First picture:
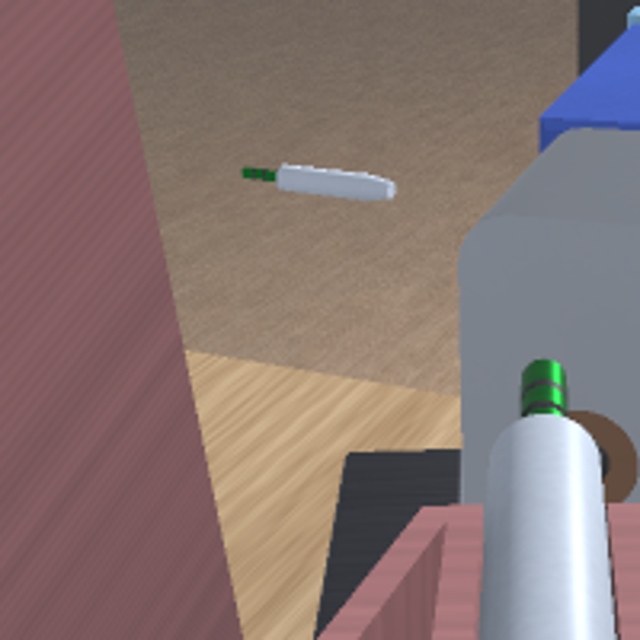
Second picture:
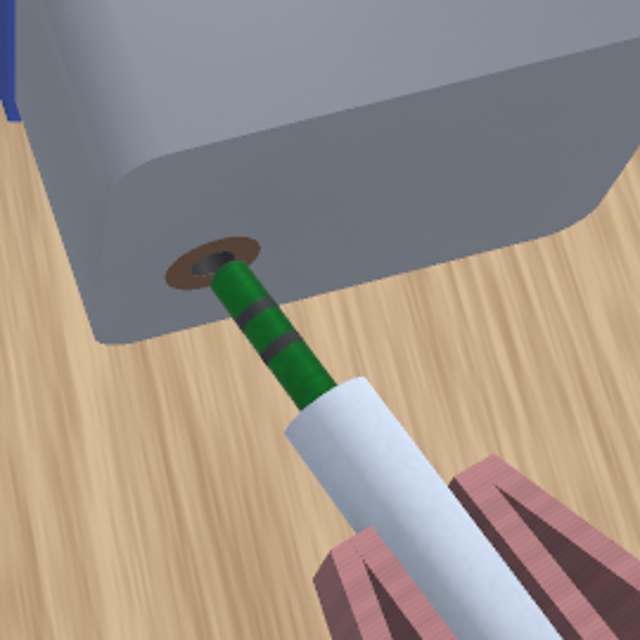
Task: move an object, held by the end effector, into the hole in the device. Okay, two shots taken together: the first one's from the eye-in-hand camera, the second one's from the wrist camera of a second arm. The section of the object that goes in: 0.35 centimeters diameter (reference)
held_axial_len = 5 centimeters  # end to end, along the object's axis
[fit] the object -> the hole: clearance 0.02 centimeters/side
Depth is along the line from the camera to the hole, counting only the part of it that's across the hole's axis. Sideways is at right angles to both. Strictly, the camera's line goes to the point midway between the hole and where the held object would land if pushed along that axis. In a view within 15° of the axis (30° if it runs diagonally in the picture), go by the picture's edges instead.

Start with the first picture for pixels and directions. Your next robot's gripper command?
Swing the object's back end 13 degrees left and 7 degrees to the far side, pivoting on its tip. Move the object 5.9 mm right and 7.5 mm to the far side. Then push it straight in.

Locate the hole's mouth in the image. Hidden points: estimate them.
(585,461)

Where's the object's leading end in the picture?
(543,377)

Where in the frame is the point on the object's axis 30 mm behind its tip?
(546,602)

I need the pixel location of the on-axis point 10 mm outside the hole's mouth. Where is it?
(555,524)

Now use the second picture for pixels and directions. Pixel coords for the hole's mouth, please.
(212,263)

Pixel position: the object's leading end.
(224,270)

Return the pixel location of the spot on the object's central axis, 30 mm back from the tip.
(450,577)

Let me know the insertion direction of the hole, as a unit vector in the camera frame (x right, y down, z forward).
[-0.26, -0.90, 0.36]

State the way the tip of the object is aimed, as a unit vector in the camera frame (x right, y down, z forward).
[-0.50, -0.80, 0.33]

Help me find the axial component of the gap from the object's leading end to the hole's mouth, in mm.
5.4 mm

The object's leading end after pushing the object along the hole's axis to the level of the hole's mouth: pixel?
(203,214)

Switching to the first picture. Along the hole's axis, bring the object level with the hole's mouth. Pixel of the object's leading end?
(561,349)
